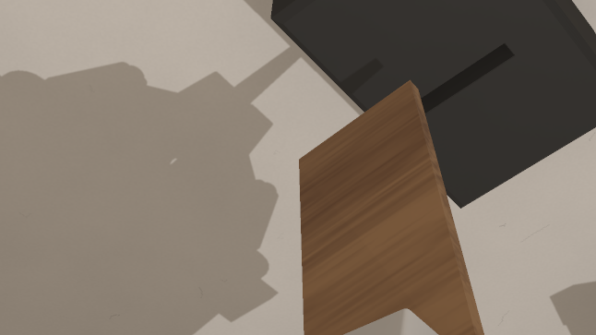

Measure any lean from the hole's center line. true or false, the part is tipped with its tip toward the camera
false
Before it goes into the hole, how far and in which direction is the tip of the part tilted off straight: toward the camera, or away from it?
2° away from the camera
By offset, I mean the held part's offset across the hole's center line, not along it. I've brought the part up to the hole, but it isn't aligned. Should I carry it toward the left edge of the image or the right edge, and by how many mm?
The right edge, 19.6 mm
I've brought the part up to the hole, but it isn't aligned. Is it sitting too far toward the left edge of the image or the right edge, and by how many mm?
The left edge, 19.6 mm
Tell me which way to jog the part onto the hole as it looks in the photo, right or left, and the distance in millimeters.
Right, 19.6 millimeters
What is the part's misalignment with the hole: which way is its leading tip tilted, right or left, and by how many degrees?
Left, 3 degrees
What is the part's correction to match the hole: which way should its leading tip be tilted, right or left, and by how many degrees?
Right, 3 degrees
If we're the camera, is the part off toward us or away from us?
toward us
